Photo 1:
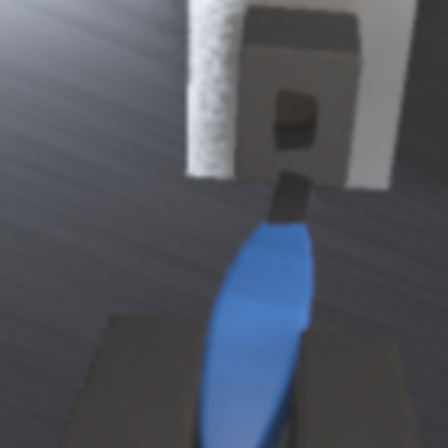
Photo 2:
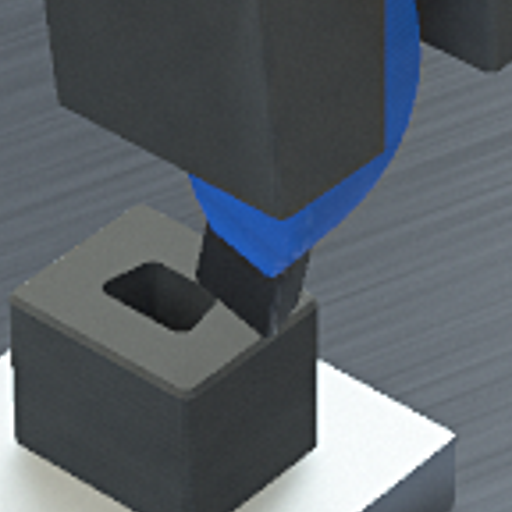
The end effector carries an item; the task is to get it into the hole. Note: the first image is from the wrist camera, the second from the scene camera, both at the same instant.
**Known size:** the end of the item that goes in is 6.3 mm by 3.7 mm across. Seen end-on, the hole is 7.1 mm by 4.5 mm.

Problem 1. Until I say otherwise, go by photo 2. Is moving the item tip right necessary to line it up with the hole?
No
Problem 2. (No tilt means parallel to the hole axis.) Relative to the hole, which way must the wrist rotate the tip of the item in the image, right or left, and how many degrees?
Right, 7 degrees
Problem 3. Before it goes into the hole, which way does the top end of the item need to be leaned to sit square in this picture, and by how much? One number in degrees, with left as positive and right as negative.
7°
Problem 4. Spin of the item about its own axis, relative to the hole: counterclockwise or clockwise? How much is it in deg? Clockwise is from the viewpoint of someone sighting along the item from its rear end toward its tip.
1° clockwise
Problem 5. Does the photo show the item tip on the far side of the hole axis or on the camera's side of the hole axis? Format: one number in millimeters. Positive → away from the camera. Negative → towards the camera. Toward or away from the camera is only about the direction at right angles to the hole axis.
-4
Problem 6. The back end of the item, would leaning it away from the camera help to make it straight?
Yes
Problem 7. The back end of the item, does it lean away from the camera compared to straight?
No
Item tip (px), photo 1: (295, 191)
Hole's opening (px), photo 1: (295, 121)
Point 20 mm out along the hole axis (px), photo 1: (292, 217)
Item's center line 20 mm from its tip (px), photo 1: (259, 337)
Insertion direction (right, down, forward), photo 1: [0.03, -0.66, 0.75]
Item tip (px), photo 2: (249, 293)
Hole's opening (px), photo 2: (163, 294)
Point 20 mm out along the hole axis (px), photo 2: (157, 32)
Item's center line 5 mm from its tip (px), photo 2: (260, 248)
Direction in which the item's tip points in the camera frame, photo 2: [-0.14, 0.56, 0.82]
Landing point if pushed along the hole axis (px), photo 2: (250, 334)
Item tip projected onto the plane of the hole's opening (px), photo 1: (296, 177)
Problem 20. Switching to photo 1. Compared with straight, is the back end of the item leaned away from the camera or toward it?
Away from the camera
